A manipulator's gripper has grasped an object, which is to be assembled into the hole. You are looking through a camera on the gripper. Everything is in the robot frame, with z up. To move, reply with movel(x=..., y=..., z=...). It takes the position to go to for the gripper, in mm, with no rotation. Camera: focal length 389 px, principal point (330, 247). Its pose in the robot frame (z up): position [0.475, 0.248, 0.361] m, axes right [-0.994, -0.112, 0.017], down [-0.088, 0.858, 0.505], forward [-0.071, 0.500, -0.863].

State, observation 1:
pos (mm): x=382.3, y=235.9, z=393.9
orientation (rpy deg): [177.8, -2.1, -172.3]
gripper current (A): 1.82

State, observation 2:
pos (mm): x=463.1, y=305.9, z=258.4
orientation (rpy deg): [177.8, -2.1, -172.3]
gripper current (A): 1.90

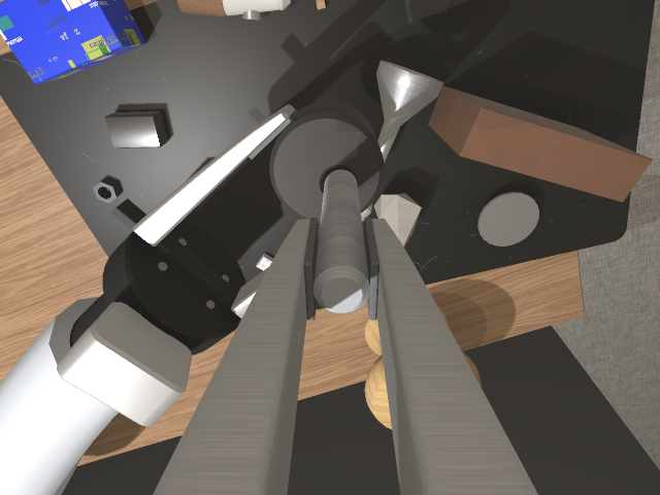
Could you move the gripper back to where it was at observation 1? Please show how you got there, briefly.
Now at x=463.1, y=305.9, z=258.4
Move by x=-80.8, y=-70.0, z=135.5
x: 463.1 - 80.8 = 382.3
y: 305.9 - 70.0 = 235.9
z: 258.4 + 135.5 = 393.9
Answer: movel(x=382.3, y=235.9, z=393.9)
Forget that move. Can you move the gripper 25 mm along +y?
movel(x=463.1, y=330.9, z=258.4)
